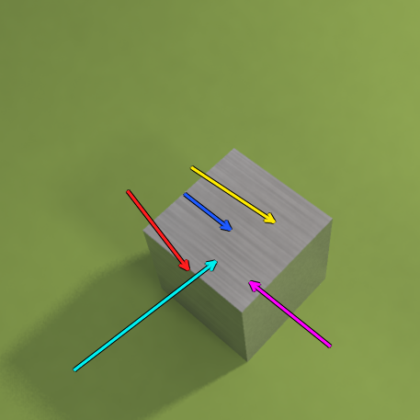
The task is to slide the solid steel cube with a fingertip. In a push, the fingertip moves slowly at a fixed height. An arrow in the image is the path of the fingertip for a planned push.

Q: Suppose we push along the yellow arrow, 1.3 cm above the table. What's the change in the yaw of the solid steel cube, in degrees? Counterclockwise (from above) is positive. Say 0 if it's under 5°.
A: -39
